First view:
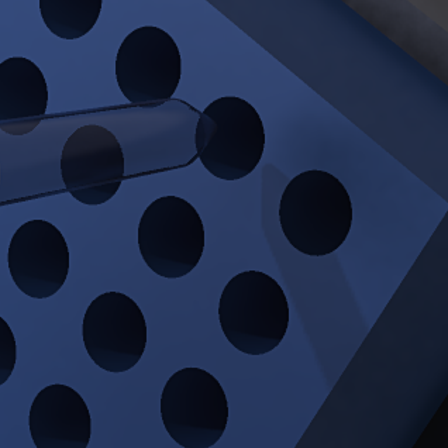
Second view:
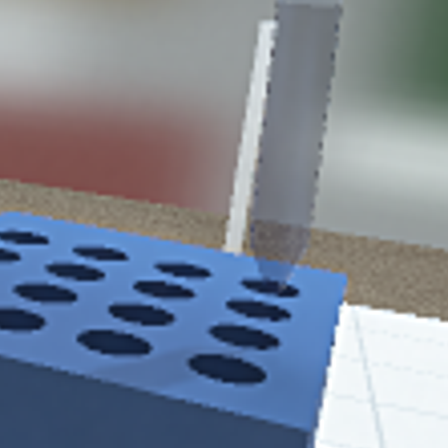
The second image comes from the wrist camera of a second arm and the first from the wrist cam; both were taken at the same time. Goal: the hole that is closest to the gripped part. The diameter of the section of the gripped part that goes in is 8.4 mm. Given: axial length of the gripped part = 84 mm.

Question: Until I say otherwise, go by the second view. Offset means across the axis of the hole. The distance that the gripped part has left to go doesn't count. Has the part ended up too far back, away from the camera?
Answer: No

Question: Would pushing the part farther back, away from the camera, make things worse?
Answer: No

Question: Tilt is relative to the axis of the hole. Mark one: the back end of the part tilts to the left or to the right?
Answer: left

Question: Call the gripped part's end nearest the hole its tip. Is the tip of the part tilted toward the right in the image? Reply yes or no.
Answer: yes

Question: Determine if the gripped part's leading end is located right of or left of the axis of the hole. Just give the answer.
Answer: Right

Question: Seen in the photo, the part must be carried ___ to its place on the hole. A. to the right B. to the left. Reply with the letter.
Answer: B

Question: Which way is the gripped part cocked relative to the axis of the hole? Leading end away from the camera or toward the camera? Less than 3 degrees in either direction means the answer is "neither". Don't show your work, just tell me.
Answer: Away

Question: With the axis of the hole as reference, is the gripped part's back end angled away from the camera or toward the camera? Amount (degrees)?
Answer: Toward, 7 degrees

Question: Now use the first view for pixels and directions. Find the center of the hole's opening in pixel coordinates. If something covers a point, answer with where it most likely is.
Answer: (229, 138)

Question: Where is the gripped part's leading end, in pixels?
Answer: (209, 127)

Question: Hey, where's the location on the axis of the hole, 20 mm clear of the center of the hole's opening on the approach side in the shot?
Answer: (121, 138)

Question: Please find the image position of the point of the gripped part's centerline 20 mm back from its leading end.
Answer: (107, 144)

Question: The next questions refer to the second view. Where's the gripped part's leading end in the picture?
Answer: (272, 291)

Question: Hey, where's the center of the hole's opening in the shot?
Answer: (244, 336)

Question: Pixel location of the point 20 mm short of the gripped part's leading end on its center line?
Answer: (289, 159)

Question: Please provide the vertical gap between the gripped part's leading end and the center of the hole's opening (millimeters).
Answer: 8.4 mm

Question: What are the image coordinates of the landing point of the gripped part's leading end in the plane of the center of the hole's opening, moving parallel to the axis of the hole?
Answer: (263, 344)

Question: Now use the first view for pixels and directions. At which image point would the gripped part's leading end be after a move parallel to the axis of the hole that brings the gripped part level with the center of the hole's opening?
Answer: (251, 127)

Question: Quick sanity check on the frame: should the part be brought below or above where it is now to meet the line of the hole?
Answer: Below

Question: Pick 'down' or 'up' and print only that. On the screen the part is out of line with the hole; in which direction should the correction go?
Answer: down
